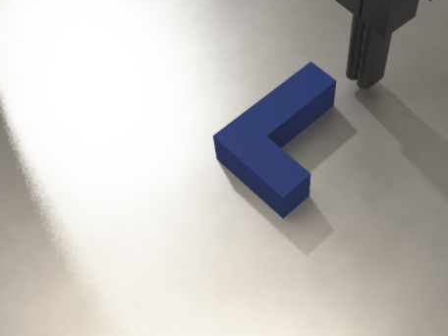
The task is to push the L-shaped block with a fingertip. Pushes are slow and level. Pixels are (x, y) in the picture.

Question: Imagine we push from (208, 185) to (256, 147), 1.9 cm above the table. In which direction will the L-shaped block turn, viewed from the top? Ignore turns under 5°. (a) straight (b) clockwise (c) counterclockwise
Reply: a
